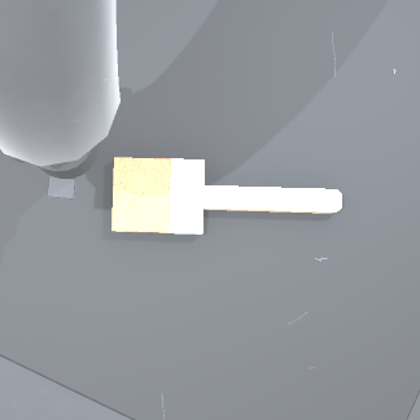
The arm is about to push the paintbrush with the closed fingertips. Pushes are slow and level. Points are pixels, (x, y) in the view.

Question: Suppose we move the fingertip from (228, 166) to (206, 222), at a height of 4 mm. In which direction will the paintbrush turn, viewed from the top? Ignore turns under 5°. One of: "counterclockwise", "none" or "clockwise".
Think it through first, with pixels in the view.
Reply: In the view, it goes mostly down.
The center of mass is at (198, 197).
The push's line passes right of the center of mass.
Pushing down, right of the center of mass, turns it clockwise.
Answer: clockwise
